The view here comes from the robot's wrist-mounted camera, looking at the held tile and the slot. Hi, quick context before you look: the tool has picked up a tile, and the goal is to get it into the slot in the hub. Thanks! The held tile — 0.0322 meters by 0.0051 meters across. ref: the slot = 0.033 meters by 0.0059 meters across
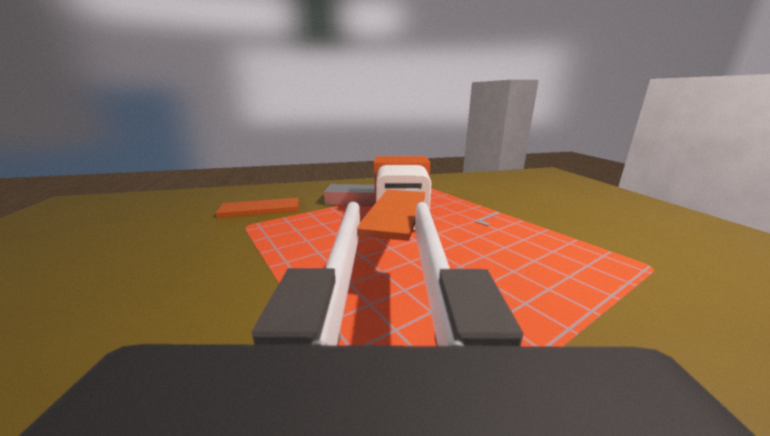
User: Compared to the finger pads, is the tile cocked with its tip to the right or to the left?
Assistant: Right
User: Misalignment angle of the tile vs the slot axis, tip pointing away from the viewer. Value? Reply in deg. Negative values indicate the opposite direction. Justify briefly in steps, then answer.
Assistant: Tip at [405, 193]
50 mm back along its center line: [393, 214]
If it were straight, that would be at [409, 215]
The difference has a component of 3.3 px toward the viewer
At about 1.36 px/mm, that's 3.3 / 1.36 = 2.4 mm
Its back end leans asin(2.4 / 50) = 3° that way, so its tip points away from the viewer
=> +3
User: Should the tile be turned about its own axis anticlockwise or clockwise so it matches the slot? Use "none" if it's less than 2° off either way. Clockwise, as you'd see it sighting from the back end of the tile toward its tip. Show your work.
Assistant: Across its tip, its midline runs from [386, 192] to [425, 194]
Matched to the slot, that would run from [386, 192] to [425, 194]
So it's rolled about 0°
=> none
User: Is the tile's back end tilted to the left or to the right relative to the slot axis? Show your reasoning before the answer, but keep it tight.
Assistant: Tip at [405, 193]
50 mm back along its center line: [393, 214]
If it were straight, that would be at [409, 215]
The difference has a component of 15.8 px to the left
At about 1.46 px/mm, that's 15.8 / 1.46 = 10.8 mm
Its back end leans asin(10.8 / 50) = 12° that way, so its tip points to the right
=> Left
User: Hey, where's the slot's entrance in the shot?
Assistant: [403, 186]
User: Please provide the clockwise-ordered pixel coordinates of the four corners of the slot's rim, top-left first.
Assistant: [384, 183], [422, 183], [421, 189], [384, 189]
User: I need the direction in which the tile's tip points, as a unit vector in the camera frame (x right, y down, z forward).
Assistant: [0.23, -0.36, 0.90]
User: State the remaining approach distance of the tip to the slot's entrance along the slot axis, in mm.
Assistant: Hard to tell from this far: roughly 0 to 23 mm. A closer look would settle it.
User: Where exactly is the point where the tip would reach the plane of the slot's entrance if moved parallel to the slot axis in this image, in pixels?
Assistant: [404, 187]
